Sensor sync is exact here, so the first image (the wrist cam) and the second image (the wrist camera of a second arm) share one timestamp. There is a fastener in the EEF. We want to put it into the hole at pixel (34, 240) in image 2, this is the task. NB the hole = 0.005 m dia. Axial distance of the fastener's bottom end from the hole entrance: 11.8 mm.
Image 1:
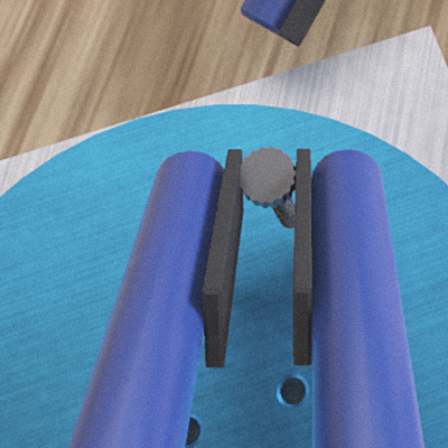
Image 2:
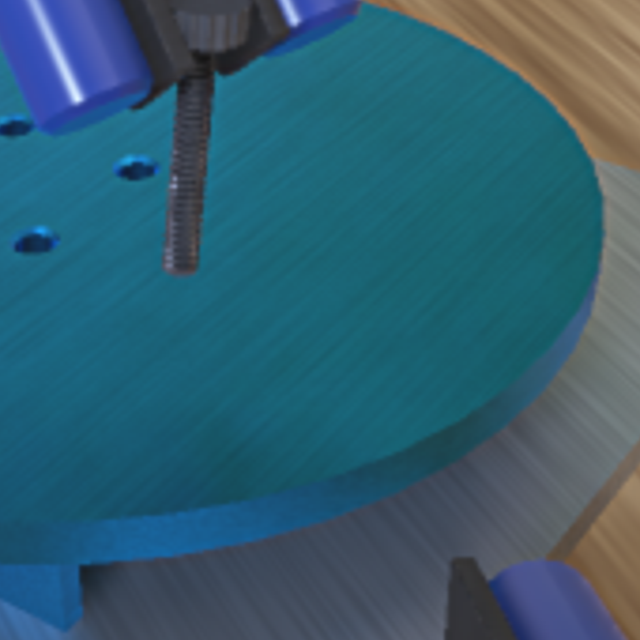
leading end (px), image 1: (290, 219)
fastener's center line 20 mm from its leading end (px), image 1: (275, 192)
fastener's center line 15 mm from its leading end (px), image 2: (190, 144)
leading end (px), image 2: (180, 268)
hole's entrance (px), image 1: (292, 390)
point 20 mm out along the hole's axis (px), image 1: (291, 385)

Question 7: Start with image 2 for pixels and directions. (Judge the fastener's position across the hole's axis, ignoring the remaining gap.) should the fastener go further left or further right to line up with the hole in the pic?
further left

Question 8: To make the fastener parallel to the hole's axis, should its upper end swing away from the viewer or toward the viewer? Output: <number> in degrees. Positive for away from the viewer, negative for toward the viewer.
-2

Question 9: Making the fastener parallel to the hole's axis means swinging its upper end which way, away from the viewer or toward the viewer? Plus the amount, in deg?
2° toward

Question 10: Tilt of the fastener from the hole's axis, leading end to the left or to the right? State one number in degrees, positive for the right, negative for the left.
-6
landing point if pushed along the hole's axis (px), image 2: (183, 356)
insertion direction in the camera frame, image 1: [-0.07, 0.37, 0.93]
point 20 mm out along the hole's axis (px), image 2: (20, 95)
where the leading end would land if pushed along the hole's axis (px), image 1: (291, 231)

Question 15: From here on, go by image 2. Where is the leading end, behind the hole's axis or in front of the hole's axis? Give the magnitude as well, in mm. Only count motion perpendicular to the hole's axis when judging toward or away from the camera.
26 mm in front

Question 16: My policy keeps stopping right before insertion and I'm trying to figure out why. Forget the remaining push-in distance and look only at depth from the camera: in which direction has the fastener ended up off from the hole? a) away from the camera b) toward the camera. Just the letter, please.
b

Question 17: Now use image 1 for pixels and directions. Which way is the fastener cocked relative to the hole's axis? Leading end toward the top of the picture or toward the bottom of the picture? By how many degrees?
1° down

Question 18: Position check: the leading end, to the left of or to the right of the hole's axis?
left

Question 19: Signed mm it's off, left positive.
1 mm

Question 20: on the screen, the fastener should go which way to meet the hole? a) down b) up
a

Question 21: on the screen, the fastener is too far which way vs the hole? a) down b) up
b
